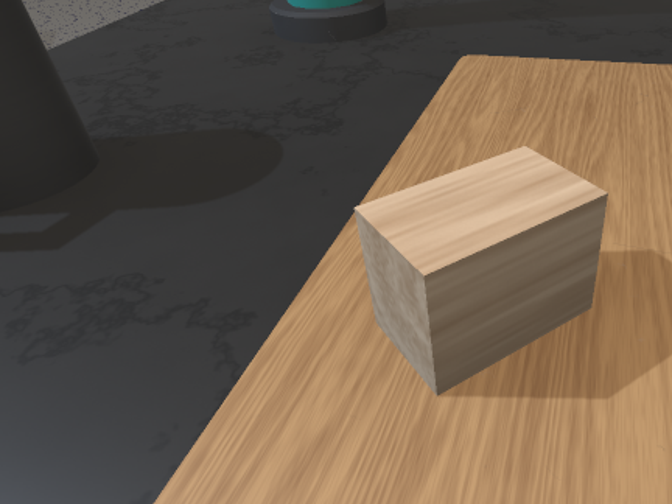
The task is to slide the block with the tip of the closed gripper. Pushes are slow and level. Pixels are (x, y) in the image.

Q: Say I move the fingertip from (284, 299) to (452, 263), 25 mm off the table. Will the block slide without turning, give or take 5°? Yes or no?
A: Yes

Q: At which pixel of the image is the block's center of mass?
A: (484, 262)

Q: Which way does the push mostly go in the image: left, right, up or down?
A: right
